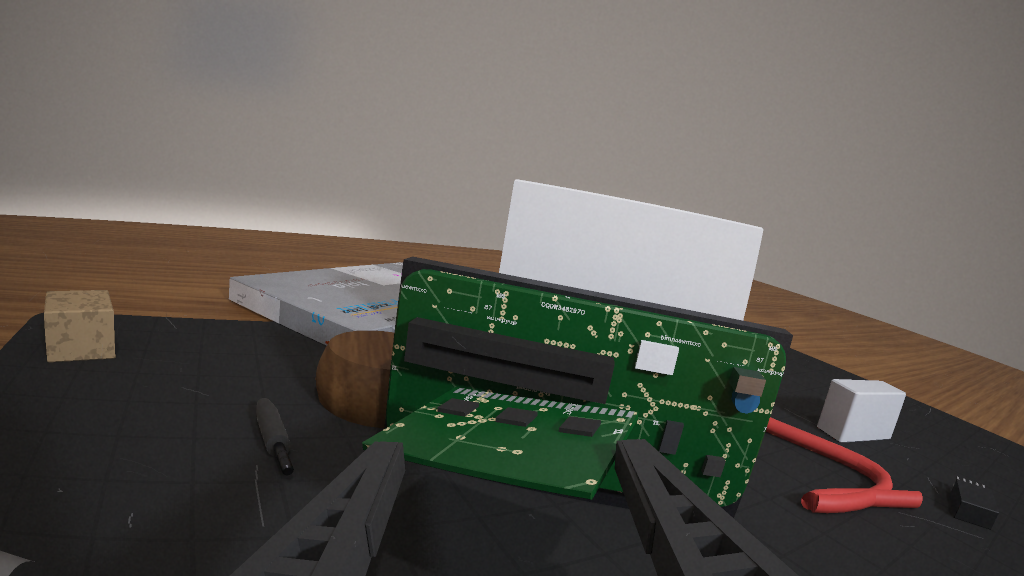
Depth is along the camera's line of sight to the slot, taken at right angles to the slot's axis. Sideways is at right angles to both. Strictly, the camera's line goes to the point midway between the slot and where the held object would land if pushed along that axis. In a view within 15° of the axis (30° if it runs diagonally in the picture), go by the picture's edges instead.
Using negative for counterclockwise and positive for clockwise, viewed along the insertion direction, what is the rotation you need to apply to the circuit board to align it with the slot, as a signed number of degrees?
+10°
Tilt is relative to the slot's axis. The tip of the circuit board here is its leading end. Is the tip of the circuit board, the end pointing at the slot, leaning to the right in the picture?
Yes
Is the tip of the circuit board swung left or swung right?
It's swung right.
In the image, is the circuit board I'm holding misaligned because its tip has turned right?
Yes
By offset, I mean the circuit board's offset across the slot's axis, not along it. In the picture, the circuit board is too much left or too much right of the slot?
Too much right
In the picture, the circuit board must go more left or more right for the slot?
More left
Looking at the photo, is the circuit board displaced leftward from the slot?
No
